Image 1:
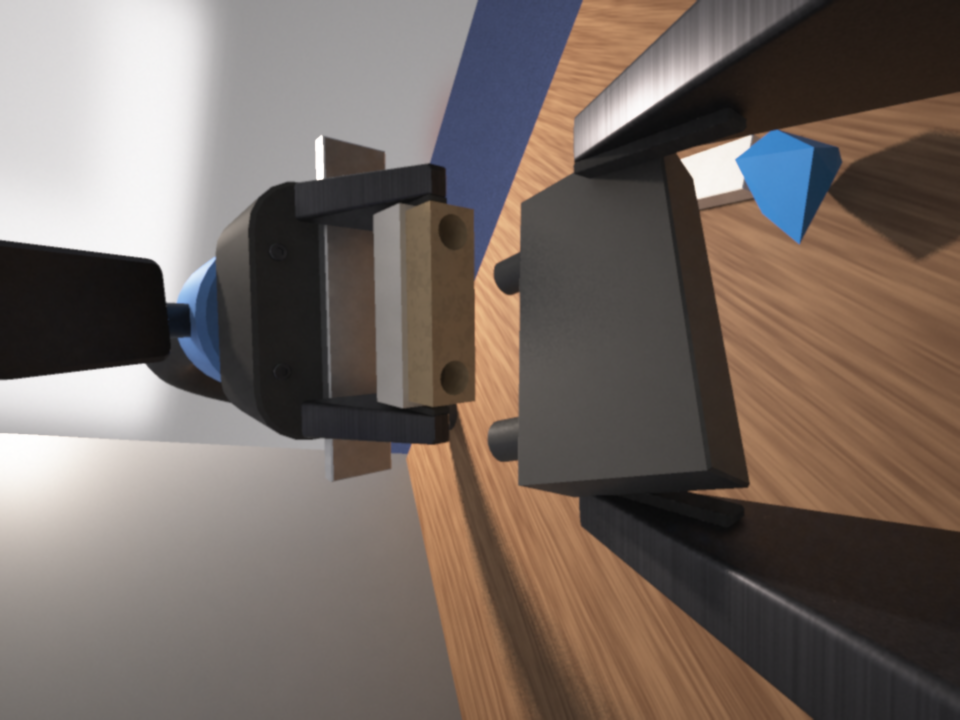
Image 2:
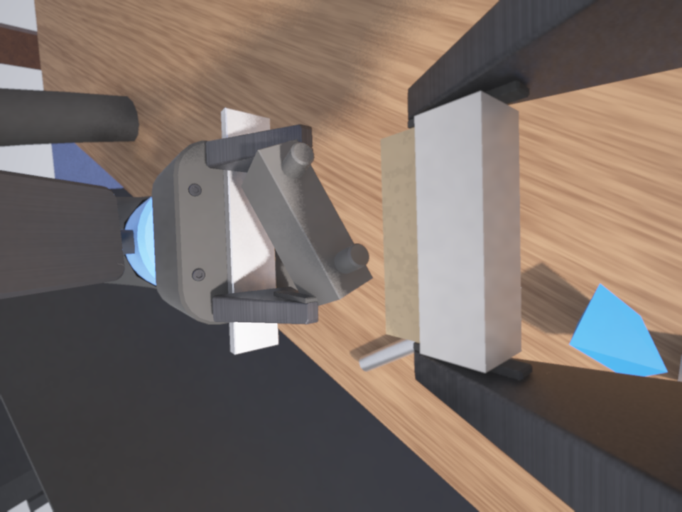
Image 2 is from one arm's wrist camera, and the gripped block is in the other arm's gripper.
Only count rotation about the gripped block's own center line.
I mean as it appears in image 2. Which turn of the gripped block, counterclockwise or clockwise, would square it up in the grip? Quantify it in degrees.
23 deg clockwise
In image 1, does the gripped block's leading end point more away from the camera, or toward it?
Away
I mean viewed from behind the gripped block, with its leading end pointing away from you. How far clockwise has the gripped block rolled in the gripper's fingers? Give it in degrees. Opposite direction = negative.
+23
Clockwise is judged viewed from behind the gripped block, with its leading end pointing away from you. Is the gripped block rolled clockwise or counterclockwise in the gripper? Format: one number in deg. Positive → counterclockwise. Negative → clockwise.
-23
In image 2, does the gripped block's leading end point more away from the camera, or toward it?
Toward
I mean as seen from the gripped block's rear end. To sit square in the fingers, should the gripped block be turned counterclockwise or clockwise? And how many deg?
23 deg counterclockwise
